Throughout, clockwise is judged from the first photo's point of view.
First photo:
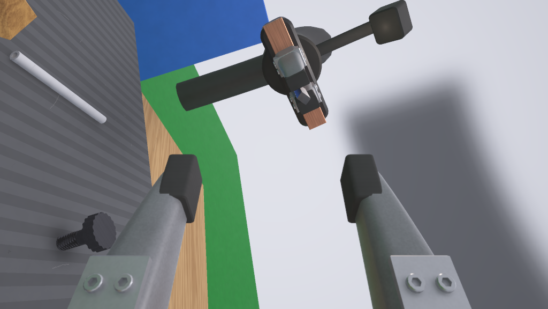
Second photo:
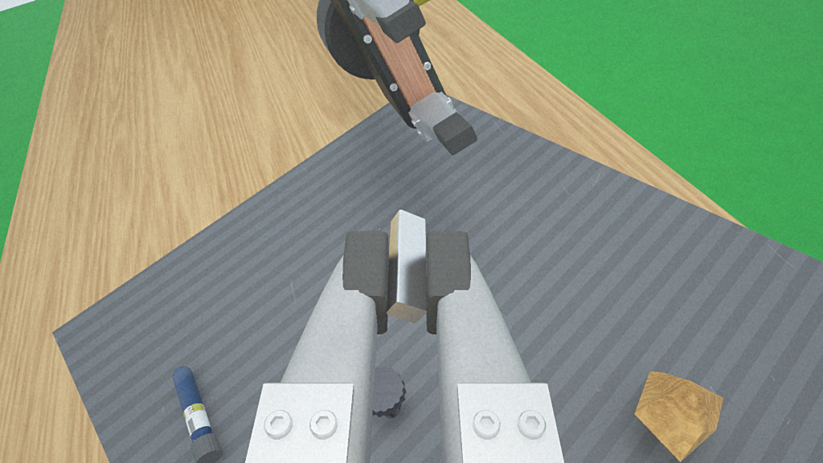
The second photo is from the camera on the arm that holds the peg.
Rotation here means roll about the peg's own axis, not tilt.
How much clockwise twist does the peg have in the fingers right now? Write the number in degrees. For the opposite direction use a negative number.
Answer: -29
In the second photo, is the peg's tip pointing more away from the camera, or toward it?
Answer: Away
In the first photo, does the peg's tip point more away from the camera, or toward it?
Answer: Toward
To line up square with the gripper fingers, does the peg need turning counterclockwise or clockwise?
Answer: Clockwise
